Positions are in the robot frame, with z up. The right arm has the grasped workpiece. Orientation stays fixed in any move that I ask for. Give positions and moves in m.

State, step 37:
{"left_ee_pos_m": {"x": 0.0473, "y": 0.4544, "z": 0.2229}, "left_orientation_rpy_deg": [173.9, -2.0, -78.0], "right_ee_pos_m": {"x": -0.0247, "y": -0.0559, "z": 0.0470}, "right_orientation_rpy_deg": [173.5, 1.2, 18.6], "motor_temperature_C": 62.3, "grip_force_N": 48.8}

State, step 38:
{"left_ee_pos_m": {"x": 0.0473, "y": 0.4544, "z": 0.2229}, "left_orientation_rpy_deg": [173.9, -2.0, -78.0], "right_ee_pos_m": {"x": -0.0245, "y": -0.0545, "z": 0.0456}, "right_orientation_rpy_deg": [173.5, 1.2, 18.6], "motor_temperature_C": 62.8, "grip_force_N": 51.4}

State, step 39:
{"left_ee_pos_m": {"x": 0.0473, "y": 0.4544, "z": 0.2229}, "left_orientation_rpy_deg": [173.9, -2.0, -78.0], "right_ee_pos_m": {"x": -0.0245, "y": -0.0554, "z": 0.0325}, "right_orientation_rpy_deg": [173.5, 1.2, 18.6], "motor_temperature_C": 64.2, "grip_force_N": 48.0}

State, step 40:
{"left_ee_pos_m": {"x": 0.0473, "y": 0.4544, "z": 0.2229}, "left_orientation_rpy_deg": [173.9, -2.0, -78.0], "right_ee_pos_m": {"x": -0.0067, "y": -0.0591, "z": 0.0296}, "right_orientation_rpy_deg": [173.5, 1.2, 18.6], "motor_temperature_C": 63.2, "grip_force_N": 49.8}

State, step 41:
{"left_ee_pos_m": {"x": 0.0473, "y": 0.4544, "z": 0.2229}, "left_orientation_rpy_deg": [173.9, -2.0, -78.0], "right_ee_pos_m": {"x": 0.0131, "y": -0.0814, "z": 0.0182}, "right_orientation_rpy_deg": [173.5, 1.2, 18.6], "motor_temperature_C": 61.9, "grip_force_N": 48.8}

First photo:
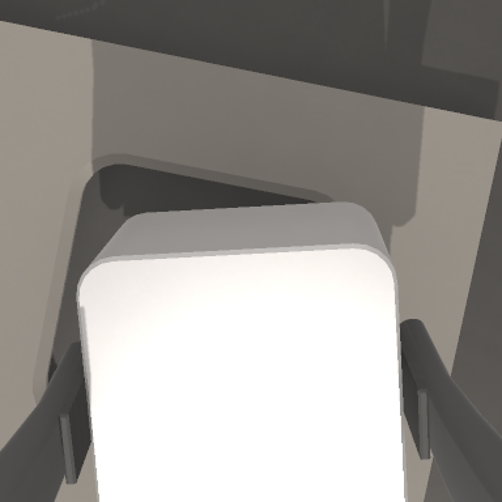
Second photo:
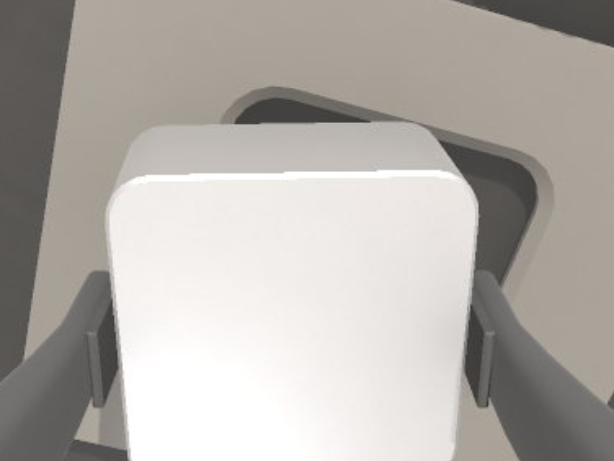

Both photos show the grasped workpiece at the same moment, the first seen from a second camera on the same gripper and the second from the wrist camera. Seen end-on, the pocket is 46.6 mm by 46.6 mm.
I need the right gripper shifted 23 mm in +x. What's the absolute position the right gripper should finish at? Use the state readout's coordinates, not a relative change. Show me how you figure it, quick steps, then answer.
Now at {"x": 0.0131, "y": -0.0814, "z": 0.0182}
Move by {"x": 0.0230, "y": 0.0000, "z": 0.0000}
x: 0.0131 + 0.0230 = 0.0361
y: -0.0814 + 0.0000 = -0.0814
z: 0.0182 + 0.0000 = 0.0182
So: {"x": 0.0361, "y": -0.0814, "z": 0.0182}

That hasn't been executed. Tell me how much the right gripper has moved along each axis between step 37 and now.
{"x": 0.0378, "y": -0.0255, "z": -0.0288}

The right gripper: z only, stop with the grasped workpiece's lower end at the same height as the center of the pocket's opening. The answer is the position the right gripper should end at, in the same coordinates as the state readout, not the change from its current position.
{"x": 0.0131, "y": -0.0814, "z": 0.0139}
